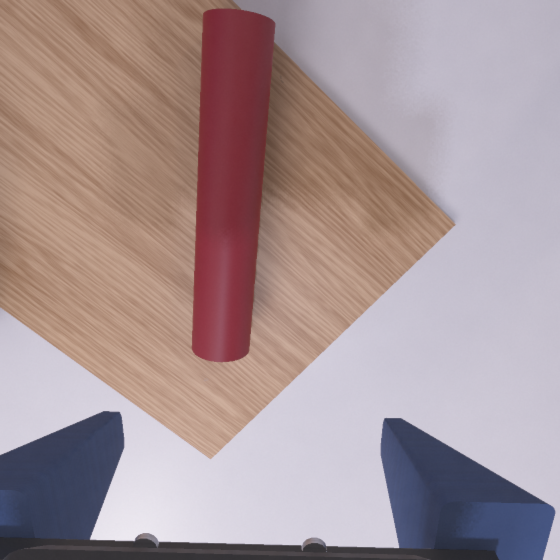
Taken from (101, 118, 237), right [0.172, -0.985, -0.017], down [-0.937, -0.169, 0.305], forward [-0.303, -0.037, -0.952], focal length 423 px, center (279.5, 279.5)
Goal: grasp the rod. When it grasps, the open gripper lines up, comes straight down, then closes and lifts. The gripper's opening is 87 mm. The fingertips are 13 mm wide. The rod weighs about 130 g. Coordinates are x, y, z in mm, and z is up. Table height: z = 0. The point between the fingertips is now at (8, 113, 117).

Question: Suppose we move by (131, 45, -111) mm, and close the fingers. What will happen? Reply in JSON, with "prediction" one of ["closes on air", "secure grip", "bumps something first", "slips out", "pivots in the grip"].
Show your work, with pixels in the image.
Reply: Open fingertips: (130, 46) and (308, 49)
Their height above the table: 7 mm
Way in: clear.
The fingers overlap it by 26 mm from their tips.
Width at the pads: 33 mm
Once gripped, the pads press on it head-on.
Weight: about 130 g
Center of mass: (229, 203), 74 mm horizontally from the middle of where it's gripped
The pads can hold that.
Answer: {"prediction": "secure grip"}

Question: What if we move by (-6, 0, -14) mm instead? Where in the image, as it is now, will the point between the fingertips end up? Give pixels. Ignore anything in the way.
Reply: (252, 422)

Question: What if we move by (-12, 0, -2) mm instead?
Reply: (247, 457)

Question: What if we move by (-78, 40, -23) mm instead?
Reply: (139, 531)

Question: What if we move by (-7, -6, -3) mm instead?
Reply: (267, 446)

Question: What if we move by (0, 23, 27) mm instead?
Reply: (160, 484)

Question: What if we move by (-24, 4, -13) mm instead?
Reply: (233, 459)

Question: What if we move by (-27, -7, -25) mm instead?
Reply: (262, 450)
